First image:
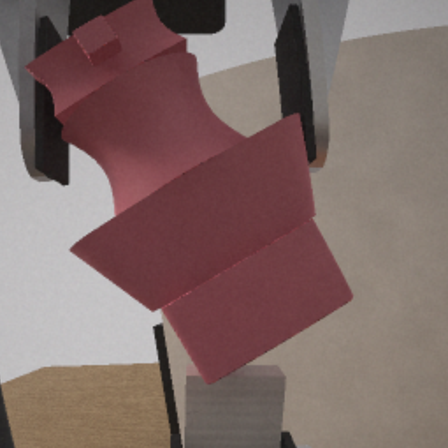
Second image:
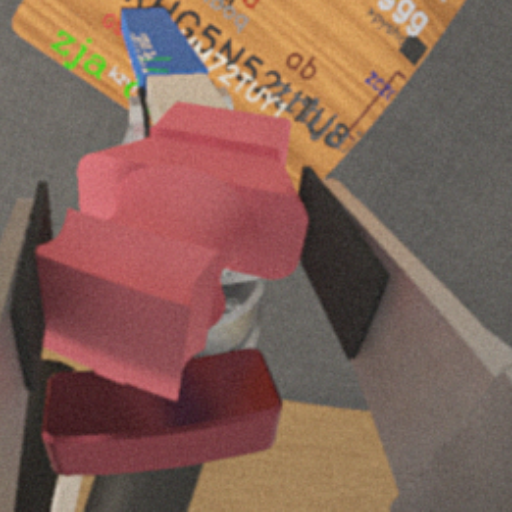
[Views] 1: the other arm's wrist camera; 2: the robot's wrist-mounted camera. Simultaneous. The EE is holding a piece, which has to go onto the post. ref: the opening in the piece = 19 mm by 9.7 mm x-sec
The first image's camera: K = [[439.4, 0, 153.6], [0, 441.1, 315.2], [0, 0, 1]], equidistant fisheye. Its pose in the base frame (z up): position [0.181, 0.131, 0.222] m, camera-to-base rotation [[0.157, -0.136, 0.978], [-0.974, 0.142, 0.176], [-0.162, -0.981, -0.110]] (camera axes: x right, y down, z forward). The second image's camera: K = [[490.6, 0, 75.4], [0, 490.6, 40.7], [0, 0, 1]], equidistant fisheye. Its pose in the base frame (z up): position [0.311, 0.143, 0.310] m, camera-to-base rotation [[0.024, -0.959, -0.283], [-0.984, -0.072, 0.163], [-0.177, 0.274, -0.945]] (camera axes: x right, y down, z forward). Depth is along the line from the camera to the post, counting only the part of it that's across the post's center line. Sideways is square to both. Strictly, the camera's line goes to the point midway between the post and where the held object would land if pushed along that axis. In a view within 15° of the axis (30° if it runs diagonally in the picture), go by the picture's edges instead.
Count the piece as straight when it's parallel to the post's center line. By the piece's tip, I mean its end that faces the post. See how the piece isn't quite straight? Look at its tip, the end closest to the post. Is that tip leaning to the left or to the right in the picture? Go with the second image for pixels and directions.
Right
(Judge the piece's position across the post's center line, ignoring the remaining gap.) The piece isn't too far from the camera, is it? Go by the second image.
Yes, it is.
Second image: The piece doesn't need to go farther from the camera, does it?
No, it doesn't.
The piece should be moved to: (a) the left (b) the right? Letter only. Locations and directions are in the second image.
a
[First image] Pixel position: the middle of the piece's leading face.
(272, 332)
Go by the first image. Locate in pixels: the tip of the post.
(234, 370)
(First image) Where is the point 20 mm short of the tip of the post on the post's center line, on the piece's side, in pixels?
(237, 259)
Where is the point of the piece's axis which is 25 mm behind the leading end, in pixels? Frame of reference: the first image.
(201, 208)
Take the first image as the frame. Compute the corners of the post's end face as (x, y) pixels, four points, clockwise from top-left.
(186, 364), (277, 365), (286, 376), (185, 375)
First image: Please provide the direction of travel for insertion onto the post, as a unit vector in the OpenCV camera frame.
[0.00, 0.99, 0.14]
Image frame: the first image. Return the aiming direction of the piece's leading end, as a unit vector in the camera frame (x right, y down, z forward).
[0.52, 0.85, 0.08]
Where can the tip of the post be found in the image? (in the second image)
(195, 129)
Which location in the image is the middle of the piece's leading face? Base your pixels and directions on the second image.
(228, 145)
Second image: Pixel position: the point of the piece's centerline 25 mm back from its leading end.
(192, 203)
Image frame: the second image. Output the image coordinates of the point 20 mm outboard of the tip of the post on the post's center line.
(215, 172)
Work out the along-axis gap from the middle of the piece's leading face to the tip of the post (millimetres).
7.3
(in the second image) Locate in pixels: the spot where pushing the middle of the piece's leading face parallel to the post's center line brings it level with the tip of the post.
(221, 131)
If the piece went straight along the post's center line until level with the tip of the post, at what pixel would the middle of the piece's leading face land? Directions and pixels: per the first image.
(270, 372)
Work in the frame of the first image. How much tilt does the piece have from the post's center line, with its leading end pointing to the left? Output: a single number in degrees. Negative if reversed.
-31
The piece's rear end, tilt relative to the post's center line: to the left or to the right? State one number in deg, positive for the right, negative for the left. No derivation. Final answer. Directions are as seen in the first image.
-31
